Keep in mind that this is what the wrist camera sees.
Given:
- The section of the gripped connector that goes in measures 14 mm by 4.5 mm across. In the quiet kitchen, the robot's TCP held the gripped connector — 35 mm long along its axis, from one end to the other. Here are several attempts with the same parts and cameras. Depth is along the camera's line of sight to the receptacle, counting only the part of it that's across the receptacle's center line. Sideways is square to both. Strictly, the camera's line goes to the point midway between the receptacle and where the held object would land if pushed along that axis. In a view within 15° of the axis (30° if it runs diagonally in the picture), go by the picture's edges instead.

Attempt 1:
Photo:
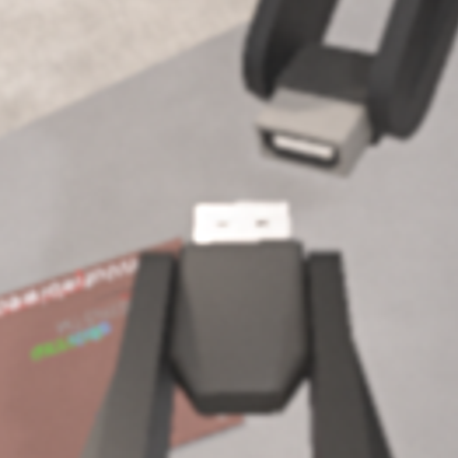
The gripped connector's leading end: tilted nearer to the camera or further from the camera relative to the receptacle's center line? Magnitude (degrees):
17° further
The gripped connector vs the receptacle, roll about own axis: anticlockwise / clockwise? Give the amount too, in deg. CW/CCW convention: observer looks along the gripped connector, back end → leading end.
7° clockwise
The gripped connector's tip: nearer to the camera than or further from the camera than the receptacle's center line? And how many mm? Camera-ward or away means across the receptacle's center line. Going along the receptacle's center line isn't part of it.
12 mm nearer
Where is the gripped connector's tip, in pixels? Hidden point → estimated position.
(243,214)
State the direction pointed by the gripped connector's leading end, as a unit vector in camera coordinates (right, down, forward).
[0.00, -0.57, 0.82]

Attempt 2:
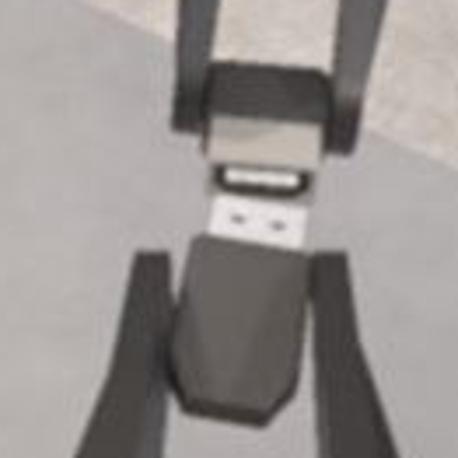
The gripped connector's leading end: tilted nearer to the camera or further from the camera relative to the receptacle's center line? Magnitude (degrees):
4° nearer
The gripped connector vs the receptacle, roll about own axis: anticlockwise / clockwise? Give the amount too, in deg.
1° clockwise
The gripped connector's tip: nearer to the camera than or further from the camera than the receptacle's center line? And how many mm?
0 mm
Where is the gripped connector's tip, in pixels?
(260,210)
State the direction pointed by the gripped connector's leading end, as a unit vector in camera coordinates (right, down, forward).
[0.14, -0.64, 0.76]

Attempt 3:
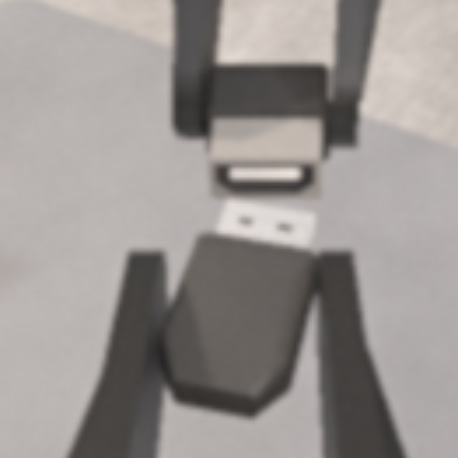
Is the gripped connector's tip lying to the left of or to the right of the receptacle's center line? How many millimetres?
1 mm right
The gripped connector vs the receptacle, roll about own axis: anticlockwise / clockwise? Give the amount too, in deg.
2° clockwise
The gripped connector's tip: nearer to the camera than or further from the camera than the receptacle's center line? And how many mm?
1 mm further
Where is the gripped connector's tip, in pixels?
(271,215)
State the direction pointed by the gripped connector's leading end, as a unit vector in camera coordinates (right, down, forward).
[0.23, -0.55, 0.80]

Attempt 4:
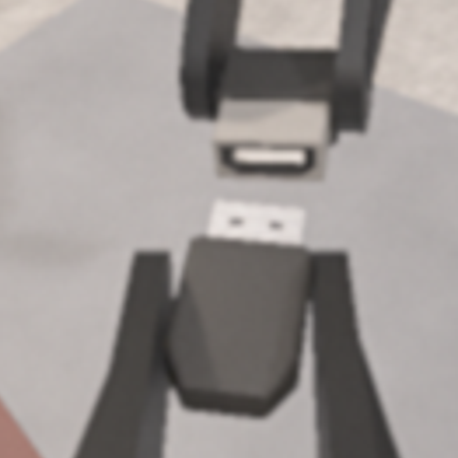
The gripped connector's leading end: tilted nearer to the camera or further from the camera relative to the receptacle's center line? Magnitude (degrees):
0°
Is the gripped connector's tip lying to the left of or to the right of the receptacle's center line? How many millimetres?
0 mm
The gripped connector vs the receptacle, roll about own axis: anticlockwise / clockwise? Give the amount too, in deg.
5° clockwise
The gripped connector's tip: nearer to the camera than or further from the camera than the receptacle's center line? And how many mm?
1 mm further
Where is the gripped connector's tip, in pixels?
(260,214)
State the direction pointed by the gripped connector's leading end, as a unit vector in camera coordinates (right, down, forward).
[0.14, -0.57, 0.81]

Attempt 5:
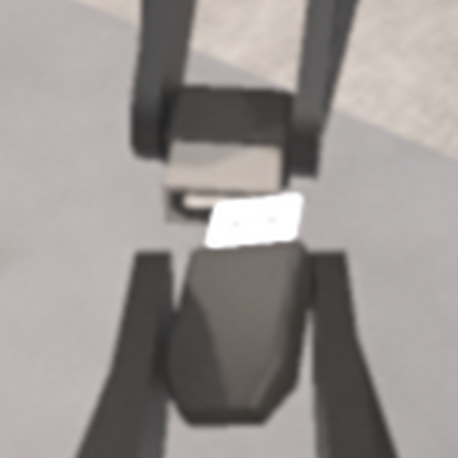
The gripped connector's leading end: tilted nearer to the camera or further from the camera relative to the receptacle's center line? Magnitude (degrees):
8° nearer
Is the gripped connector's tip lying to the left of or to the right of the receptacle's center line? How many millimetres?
7 mm right
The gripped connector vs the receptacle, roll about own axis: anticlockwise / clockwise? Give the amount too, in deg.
21° anticlockwise
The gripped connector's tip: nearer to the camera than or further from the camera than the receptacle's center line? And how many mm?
3 mm nearer
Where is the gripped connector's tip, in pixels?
(263,208)
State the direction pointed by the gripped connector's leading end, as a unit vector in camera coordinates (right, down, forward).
[0.17, -0.67, 0.72]

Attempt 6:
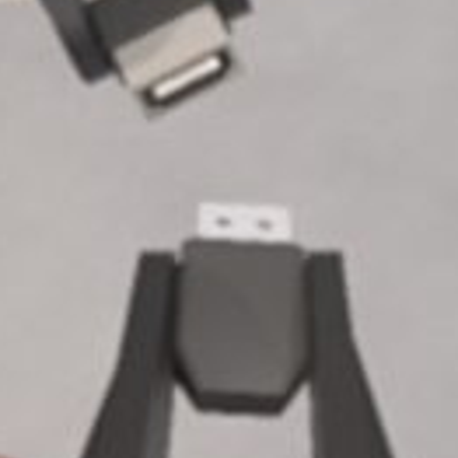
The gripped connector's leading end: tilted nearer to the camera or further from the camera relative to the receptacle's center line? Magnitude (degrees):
11° further
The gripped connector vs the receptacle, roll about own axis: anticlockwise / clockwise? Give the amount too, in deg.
24° clockwise
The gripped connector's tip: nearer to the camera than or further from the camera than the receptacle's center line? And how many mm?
12 mm further
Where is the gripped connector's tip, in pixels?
(243,214)
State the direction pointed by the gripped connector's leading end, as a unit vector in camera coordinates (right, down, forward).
[0.00, -0.57, 0.82]

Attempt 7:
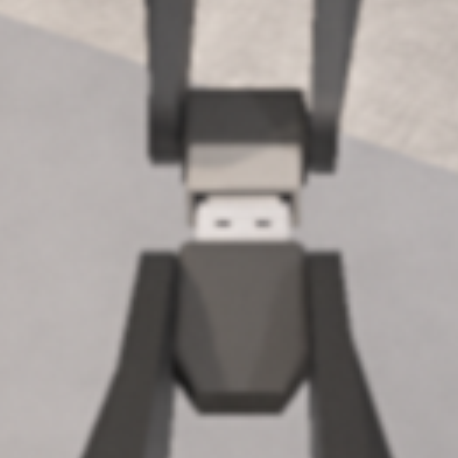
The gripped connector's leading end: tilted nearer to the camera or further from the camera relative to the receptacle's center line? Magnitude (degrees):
0°
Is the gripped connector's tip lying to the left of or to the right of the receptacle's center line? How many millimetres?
0 mm
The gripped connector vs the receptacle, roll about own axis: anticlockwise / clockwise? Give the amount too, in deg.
0°
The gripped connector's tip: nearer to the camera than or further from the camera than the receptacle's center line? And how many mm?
0 mm
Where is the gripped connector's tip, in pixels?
(243,214)
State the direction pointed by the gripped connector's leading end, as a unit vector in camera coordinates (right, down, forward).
[0.00, -0.57, 0.82]

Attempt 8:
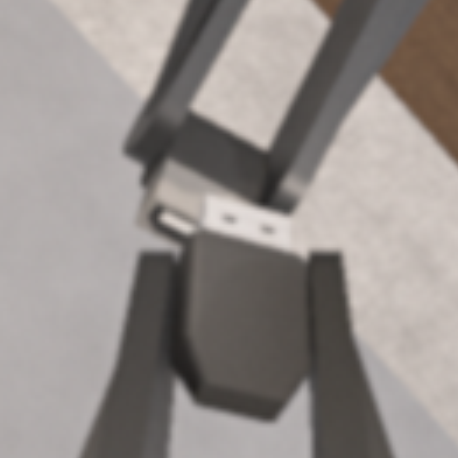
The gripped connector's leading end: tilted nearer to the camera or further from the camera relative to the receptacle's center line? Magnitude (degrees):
2° further
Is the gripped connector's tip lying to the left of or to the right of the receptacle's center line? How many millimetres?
8 mm right
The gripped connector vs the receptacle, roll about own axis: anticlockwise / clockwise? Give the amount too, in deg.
9° anticlockwise
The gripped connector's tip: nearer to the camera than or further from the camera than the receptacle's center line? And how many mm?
21 mm nearer
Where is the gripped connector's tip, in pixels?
(243,214)
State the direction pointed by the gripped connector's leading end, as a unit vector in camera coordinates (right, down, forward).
[0.00, -0.57, 0.82]
